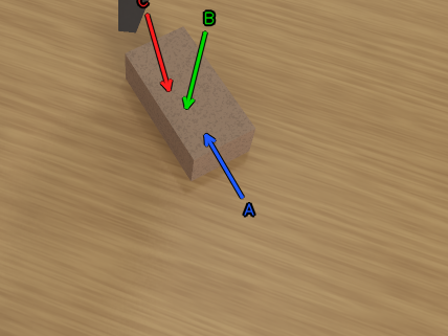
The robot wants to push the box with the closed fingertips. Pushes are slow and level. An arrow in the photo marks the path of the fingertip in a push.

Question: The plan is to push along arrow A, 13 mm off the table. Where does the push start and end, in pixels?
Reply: From (242, 197) to (206, 135)

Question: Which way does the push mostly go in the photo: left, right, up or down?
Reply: up

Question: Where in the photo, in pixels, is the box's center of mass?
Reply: (187, 102)

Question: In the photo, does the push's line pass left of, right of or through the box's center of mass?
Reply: Through it

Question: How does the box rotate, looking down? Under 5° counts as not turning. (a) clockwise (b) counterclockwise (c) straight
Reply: c
